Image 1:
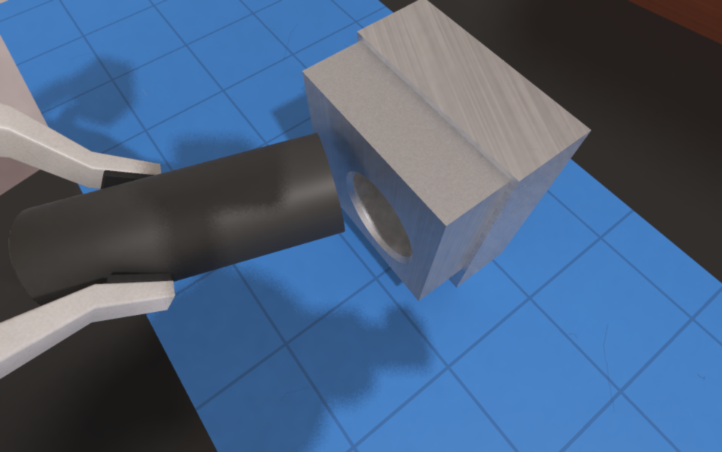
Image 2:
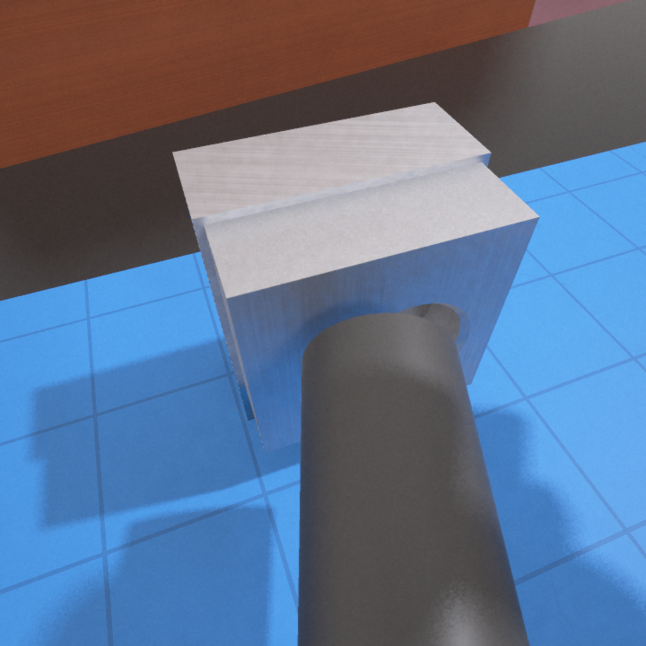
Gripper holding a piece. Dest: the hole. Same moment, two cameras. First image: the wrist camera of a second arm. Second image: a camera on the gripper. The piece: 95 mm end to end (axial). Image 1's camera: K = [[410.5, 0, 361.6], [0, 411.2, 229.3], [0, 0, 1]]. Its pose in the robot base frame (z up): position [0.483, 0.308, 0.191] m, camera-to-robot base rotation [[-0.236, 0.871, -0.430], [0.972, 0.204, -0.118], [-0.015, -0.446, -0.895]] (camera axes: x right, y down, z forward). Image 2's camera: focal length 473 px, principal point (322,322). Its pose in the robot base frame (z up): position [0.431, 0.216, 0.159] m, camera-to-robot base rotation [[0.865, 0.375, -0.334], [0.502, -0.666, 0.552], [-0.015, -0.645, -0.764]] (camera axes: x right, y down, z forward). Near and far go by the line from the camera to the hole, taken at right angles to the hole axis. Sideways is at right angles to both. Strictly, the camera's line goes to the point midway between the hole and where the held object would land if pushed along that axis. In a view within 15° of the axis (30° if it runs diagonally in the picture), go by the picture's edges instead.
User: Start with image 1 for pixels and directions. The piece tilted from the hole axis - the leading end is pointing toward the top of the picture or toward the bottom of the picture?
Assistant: down
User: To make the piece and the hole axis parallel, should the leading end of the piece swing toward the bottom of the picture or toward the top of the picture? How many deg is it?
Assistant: 16° up
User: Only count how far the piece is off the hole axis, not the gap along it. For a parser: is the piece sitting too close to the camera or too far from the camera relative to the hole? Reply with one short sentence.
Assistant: It is too close to the camera.
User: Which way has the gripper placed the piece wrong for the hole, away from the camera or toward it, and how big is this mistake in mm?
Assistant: Toward the camera, 10 mm.
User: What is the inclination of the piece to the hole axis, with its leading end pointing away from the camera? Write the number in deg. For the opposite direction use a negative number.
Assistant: -9
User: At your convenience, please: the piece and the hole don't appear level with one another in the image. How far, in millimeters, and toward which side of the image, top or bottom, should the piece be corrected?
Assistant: Toward the bottom, 20 mm
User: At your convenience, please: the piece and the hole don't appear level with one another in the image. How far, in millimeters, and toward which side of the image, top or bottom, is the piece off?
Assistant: Toward the top, 20 mm
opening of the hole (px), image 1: (377,218)
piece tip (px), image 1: (330,183)
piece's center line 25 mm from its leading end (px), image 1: (260,202)
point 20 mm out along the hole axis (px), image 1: (335,246)
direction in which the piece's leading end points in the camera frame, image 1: [0.95, -0.28, 0.11]
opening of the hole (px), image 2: (402,357)
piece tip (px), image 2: (378,363)
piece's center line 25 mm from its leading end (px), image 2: (390,466)
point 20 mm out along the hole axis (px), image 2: (437,416)
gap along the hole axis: 11 mm
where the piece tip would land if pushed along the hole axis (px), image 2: (360,329)
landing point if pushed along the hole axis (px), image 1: (355,167)
